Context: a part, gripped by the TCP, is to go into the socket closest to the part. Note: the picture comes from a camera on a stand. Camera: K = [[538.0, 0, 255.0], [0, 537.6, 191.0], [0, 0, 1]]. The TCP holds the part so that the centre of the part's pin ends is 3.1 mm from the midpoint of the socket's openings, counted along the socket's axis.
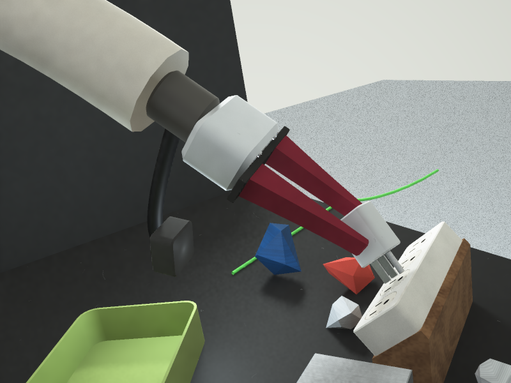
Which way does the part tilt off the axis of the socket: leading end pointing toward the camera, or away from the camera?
toward
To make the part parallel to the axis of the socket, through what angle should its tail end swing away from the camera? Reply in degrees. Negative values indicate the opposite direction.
-8
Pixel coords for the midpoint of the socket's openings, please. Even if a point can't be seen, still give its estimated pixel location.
[394, 282]
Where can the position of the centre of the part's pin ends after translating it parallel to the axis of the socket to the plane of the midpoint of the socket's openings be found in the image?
[399, 279]
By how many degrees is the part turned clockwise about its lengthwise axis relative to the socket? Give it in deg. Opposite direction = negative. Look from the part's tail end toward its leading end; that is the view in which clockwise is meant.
-1
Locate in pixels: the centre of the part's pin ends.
[396, 276]
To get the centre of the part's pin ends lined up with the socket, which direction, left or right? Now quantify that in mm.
left, 4 mm
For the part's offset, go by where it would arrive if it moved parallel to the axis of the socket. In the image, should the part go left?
Yes
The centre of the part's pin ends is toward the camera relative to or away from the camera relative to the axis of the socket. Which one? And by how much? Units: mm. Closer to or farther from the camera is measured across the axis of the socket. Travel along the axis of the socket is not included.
Hard to tell from this view: probably between 12 mm toward and 4 mm away. I'd look again from closer, or from another side.
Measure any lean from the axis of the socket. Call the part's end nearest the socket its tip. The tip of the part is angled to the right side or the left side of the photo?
It is angled to the left side.
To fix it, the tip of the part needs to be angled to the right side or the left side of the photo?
It needs to be angled to the right side.
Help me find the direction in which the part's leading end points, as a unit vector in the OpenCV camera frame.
[0.55, 0.80, -0.23]
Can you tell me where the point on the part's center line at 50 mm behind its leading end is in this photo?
[358, 222]
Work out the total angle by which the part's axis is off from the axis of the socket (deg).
11 degrees
